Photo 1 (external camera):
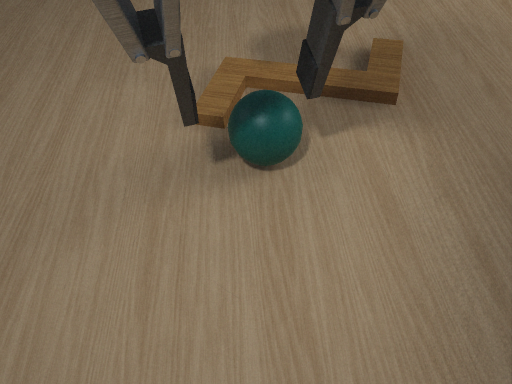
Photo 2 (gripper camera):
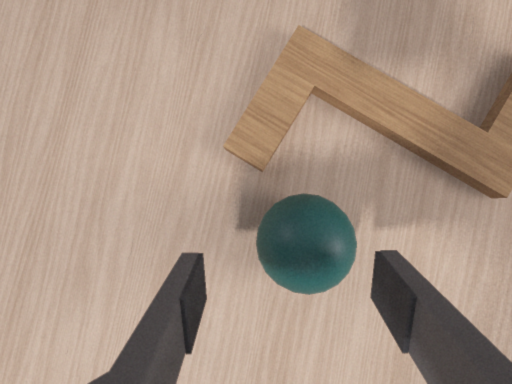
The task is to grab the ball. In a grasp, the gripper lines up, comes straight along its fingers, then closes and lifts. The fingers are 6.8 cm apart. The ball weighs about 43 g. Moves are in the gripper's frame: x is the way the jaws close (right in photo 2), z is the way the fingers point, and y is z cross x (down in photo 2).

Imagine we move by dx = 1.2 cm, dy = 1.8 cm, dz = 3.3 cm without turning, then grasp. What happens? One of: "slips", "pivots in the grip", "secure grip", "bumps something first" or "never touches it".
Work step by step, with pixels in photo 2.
Open fingertips: [240, 270] and [368, 268]
Their height above the table: 2.3 cm
Way in: clear.
The fingers overlap it by 2.2 cm from their tips.
Width at the pads: 4.9 cm
Once gripped, the pads press on it about 15° from head-on.
Weight: about 43 g
Center of mass: [305, 242]
The pads can hold that.
Answer: secure grip

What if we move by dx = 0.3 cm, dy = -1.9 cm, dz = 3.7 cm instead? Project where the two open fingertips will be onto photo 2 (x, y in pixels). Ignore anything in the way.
[221, 203] and [354, 201]

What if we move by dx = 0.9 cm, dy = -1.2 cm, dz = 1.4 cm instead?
[228, 235] and [382, 233]

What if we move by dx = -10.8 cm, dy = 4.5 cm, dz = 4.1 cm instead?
[45, 305] and [157, 304]
